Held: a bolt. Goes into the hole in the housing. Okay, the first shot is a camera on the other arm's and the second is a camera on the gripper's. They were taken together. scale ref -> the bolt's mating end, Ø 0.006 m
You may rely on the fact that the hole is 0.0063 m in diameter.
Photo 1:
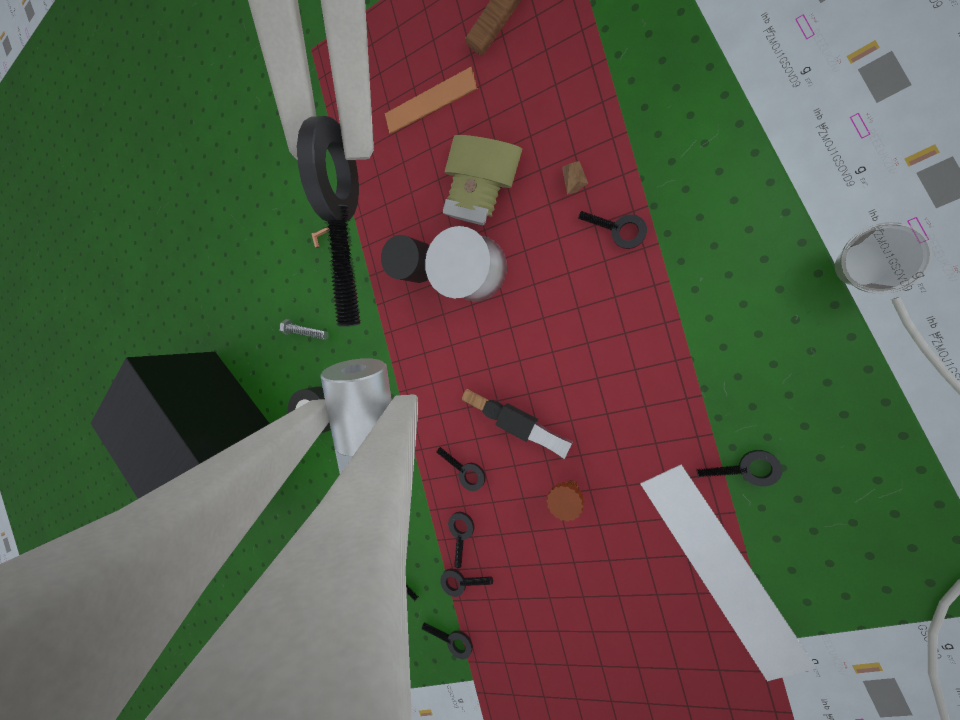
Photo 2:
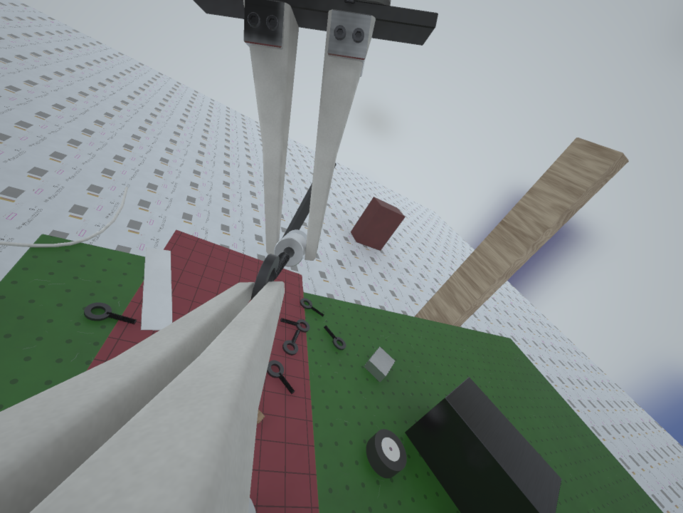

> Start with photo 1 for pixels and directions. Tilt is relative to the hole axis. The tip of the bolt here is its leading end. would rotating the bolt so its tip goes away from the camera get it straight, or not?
yes
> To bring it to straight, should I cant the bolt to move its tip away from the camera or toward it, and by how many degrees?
Tip away from the camera, 2°
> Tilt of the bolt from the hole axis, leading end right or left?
left
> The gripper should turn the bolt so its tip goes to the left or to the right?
So the tip goes to the right.
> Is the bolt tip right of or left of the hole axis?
right
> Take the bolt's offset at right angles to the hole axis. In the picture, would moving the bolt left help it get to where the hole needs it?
Yes
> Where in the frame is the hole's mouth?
(353, 368)
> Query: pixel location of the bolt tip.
(348, 324)
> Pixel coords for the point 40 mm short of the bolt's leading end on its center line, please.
(329, 149)
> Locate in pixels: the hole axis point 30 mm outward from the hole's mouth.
(333, 250)
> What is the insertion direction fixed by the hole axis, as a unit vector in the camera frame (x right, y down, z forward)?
[0.07, 0.95, 0.32]
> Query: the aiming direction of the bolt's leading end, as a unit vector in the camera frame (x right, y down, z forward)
[0.03, 0.96, 0.27]
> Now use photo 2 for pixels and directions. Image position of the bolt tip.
(284, 257)
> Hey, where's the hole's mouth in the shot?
(288, 252)
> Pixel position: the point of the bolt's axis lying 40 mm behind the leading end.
(262, 284)
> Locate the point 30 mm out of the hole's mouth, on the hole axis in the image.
(278, 265)
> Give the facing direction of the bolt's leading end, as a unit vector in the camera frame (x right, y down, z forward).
[0.04, -0.24, 0.97]
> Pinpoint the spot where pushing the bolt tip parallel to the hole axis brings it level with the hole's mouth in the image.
(287, 252)
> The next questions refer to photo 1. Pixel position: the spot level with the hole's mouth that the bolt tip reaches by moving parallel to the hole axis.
(356, 368)
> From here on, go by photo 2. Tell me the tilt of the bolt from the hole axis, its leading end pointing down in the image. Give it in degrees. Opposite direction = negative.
-3
